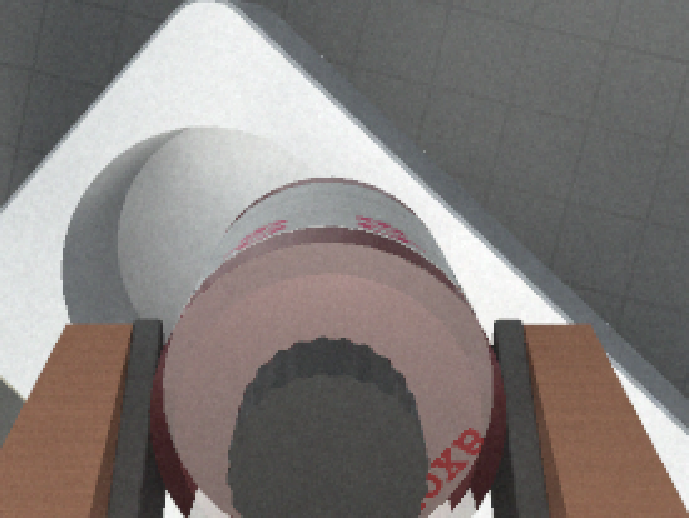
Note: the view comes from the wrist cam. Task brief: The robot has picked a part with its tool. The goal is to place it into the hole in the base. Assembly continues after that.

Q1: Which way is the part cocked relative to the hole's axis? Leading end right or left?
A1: left

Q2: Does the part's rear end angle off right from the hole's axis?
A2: yes

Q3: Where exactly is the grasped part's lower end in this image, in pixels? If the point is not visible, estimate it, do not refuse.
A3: (328, 295)

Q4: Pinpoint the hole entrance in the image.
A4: (208, 277)

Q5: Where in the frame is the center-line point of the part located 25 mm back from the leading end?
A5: (328, 341)

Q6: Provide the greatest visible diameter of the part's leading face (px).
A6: 205

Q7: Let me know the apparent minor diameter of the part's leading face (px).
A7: 200

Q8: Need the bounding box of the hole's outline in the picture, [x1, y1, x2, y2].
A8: [61, 126, 357, 423]

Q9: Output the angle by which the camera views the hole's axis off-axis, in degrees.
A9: 14

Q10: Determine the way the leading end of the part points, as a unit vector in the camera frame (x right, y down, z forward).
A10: [0.00, -0.16, 0.99]

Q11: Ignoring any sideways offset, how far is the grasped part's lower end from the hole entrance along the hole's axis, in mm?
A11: Can't tell exactly when looking along the axis: about 4 to 23 mm. A side view would help.

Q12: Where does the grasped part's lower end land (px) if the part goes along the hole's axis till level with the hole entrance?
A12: (339, 279)

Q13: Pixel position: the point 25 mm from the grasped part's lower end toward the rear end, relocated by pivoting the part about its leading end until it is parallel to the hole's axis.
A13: (297, 338)

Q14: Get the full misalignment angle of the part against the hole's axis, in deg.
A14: 7
